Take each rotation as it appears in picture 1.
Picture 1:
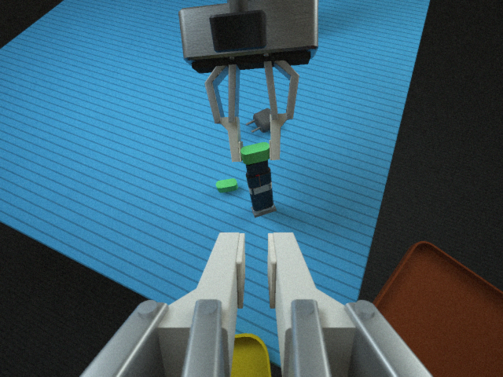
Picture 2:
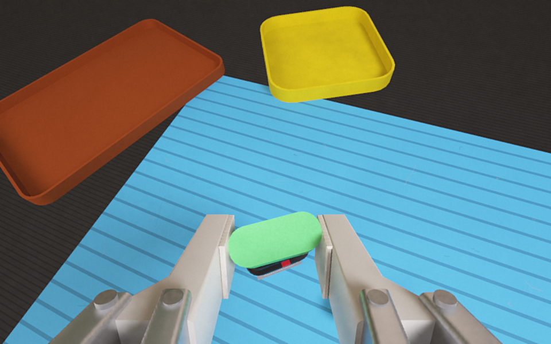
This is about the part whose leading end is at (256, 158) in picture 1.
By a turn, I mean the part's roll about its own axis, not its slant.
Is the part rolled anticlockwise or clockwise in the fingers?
anticlockwise
